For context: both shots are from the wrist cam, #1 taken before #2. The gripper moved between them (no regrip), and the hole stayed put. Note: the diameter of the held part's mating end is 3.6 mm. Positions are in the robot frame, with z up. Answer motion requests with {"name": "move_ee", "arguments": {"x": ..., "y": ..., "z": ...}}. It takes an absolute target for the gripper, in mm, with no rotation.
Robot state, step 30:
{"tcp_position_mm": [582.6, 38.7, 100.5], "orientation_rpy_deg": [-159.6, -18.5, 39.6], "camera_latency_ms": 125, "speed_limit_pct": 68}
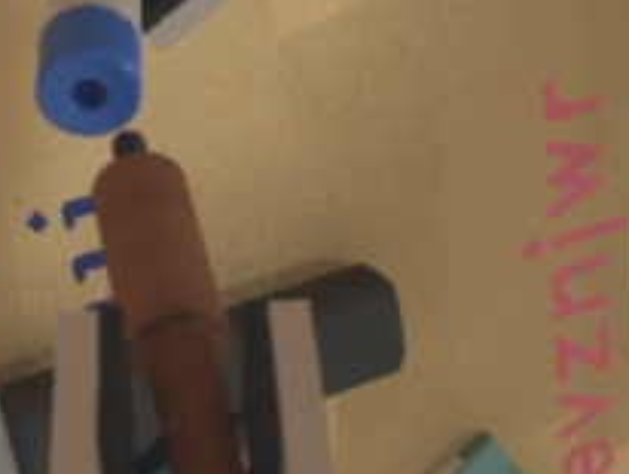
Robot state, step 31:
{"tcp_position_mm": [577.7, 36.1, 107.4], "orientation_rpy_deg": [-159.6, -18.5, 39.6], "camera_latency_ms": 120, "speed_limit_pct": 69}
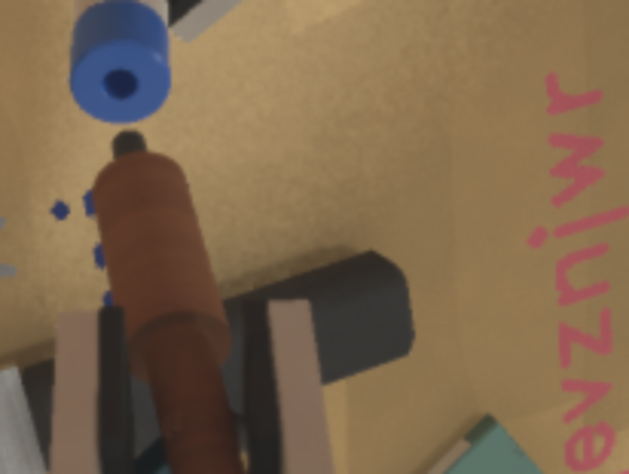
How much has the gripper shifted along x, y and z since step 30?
[-4.9, -2.6, 6.9]
